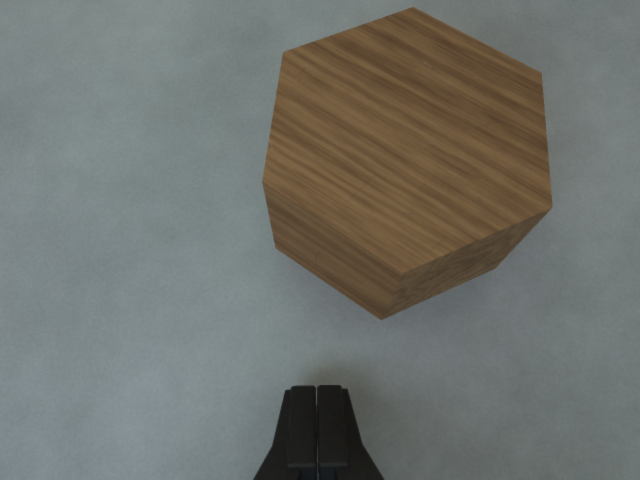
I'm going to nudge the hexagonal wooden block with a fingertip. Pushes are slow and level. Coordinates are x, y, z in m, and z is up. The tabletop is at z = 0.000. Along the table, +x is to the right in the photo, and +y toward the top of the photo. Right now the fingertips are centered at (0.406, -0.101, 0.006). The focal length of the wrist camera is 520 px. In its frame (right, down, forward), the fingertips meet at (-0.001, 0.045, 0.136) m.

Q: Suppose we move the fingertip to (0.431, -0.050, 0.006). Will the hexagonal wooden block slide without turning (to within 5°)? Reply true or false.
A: false

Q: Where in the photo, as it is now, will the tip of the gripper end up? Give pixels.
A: (401, 236)

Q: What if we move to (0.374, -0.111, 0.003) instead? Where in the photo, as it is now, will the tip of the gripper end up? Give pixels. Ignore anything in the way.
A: (194, 454)

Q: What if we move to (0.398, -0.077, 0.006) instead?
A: (286, 325)

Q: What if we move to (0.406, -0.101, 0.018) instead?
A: (315, 409)
